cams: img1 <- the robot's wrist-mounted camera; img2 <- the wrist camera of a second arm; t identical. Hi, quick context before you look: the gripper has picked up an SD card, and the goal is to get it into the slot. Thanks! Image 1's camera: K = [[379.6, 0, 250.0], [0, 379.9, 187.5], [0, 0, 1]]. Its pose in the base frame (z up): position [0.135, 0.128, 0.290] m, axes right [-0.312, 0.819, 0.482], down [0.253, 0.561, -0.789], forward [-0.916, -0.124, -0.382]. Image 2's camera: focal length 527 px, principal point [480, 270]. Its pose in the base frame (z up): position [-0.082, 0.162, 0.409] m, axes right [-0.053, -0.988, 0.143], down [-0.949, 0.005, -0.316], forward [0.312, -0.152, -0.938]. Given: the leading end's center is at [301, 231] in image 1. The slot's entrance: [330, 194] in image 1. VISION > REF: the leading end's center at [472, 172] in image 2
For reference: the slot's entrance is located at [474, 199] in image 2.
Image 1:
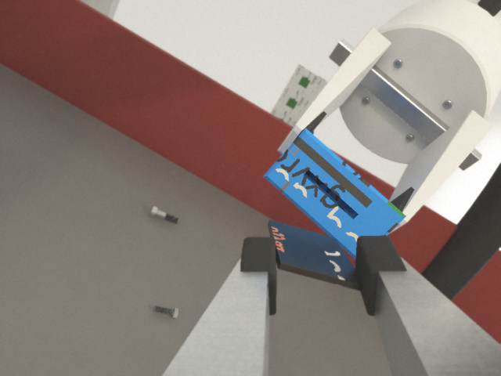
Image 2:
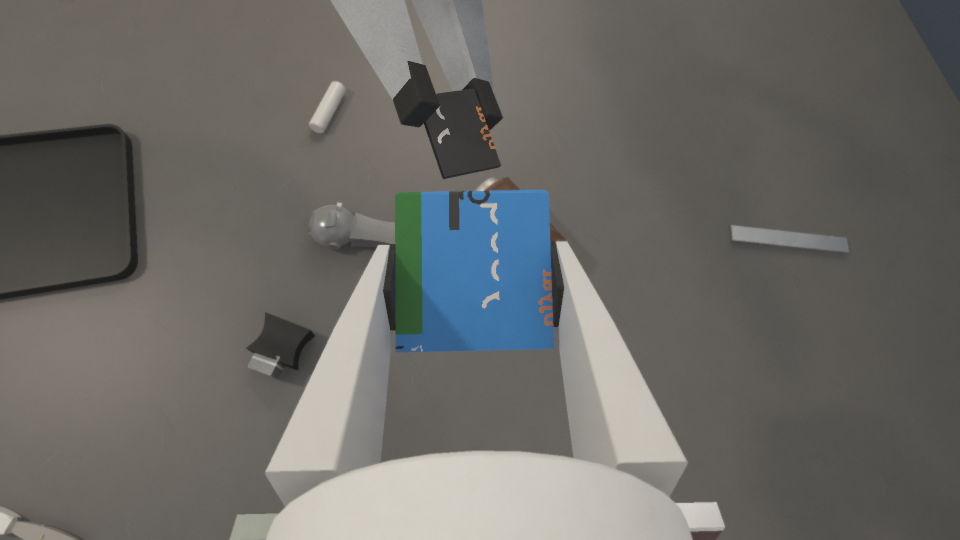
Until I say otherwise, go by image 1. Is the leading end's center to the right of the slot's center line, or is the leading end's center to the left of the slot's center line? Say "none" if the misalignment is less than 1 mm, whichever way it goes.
left

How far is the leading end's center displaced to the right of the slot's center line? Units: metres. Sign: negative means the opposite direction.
-0.010

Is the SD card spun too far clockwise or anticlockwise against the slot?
anticlockwise
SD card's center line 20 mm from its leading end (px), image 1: [313, 257]
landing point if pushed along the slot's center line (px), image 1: [304, 224]
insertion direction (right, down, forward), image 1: [0.20, -0.08, 0.98]
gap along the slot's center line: 0.014 m

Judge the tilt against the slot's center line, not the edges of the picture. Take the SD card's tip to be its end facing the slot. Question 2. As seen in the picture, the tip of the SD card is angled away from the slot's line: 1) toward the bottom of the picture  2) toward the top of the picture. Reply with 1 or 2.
2
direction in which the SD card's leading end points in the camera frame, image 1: [-0.04, -0.27, 0.96]
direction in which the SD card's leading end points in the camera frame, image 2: [0.32, 0.94, -0.08]
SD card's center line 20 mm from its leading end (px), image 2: [455, 122]

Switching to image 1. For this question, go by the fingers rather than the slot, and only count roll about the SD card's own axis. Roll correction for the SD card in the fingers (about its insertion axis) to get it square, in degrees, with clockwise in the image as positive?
-20°

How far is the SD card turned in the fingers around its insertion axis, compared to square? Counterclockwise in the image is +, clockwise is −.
-20°

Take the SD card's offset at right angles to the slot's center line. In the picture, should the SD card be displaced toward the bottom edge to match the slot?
No
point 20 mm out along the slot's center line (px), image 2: [473, 142]

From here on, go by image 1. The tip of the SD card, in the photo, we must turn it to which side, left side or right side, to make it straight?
right
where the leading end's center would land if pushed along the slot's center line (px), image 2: [473, 209]

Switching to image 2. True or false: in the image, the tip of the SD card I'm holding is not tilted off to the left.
True
